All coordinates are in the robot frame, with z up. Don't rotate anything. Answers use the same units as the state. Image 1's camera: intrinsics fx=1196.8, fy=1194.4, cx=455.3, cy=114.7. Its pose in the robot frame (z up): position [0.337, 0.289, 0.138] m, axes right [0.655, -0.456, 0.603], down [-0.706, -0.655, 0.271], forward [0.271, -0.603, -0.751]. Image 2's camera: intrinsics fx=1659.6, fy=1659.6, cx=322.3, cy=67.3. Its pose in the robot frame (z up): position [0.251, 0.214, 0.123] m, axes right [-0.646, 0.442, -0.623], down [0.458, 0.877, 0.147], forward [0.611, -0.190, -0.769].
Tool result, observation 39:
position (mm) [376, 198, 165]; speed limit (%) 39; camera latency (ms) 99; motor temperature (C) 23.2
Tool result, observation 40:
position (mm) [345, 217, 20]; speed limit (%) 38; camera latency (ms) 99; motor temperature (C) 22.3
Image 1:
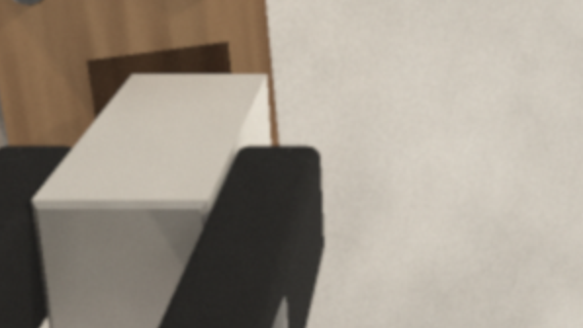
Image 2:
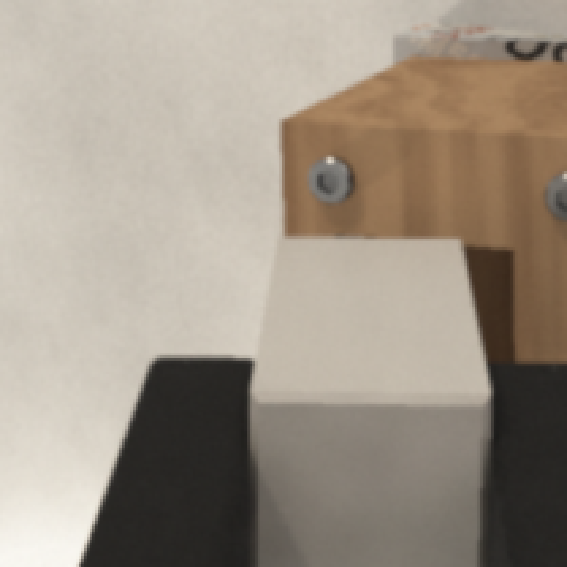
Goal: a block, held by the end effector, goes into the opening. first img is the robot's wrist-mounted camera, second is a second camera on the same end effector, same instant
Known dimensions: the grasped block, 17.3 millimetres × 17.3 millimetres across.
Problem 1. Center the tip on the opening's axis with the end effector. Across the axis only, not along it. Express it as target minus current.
[-2, 4, -1]
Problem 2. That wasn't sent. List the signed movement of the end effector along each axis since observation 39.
[-31, 19, -145]
